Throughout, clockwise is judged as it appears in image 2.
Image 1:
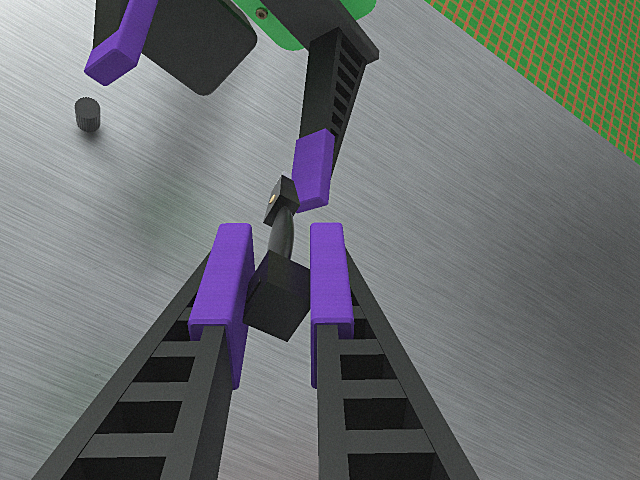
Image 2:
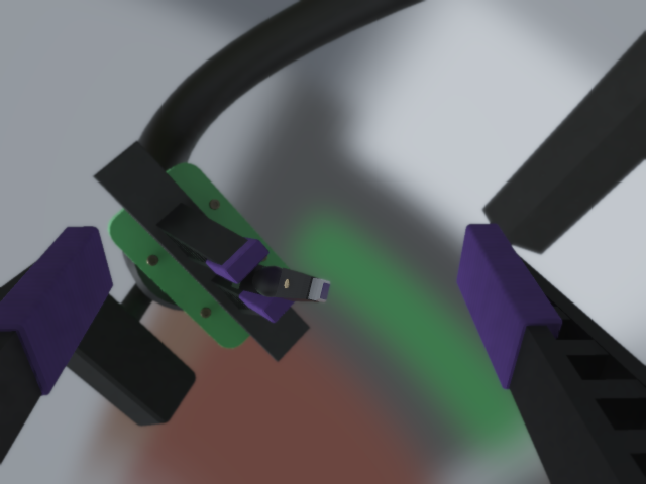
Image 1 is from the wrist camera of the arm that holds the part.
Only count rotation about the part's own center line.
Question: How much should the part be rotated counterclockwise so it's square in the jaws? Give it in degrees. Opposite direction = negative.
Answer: -30.8
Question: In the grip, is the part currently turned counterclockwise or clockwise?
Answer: counterclockwise
